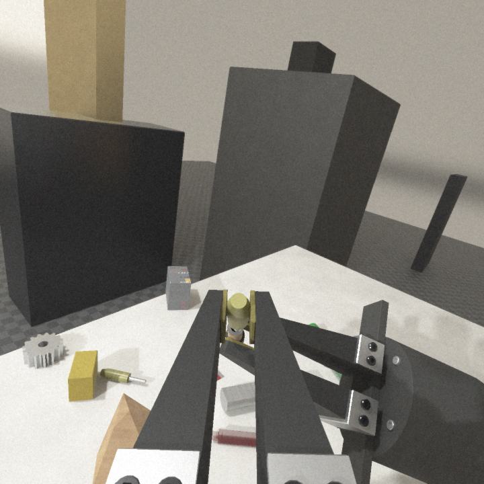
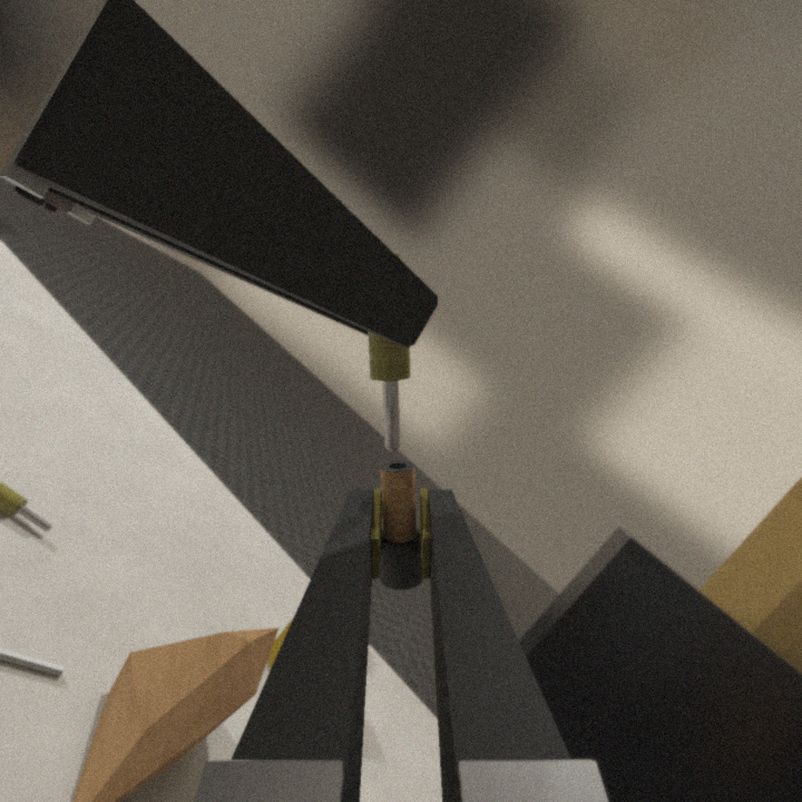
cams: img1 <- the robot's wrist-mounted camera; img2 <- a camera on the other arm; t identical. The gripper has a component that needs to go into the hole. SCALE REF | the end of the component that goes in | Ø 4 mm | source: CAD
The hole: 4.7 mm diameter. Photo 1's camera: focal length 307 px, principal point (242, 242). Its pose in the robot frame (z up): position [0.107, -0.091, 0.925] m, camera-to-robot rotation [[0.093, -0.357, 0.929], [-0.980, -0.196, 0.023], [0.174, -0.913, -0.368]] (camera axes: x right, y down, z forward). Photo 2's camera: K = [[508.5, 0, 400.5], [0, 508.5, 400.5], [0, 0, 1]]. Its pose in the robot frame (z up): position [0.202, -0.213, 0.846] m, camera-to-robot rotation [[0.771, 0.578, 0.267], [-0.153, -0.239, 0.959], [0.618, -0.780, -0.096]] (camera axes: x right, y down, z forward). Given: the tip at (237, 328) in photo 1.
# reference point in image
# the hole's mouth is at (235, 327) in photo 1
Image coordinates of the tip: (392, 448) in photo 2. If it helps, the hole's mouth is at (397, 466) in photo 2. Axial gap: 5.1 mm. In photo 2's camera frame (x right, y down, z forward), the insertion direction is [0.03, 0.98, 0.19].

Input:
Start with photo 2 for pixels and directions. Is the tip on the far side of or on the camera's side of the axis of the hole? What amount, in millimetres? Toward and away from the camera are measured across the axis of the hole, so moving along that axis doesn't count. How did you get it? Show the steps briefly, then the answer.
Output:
Photo 2: tip at (392, 448), hole at (397, 466)
Photo 1: tip at (237, 328), hole at (235, 327)
Let g be the gap along the axis, d the offset away from photo 2's camera, and s the offset to the right in photo 2
s ≈ -1.0 mm
In photo 2 it looks 4.3 mm out along the axis: 0.95 g + 0.32 d = 4.3
In photo 1 it looks 1.3 mm across the axis (right is positive): -0.95 d + 0.32 s = 1.3
Solving: g = 5.1 mm, d = -1.7 mm
=> 1.7 mm to the camera's side

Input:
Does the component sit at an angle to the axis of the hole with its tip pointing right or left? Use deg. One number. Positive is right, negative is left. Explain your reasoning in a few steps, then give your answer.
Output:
Tip at (392, 448)
20 mm back along its center line: (390, 369)
If it were straight, that would be at (390, 369)
The difference has a component of 0.0 px right
At about 4.11 px/mm, that's 0.0 / 4.11 = 0.0 mm
Its back end leans asin(0.0 / 20) = 0° that way
=> 0

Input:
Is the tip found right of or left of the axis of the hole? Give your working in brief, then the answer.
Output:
Tip at (392, 448), hole at (397, 466)
Gap along the axis ≈ 5.1 mm
Pushed straight in, it lands at (393, 468)
Its miss has a component of 4.0 px left
Scale that way ≈ 3.93 px/mm
Offset = 4.0 / 3.93 = 1.0 mm
=> Left
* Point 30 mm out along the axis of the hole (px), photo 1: (235, 312)
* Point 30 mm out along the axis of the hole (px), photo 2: (393, 348)
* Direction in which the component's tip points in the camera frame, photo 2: [0.03, 0.98, 0.19]
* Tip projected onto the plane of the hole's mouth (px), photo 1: (237, 330)
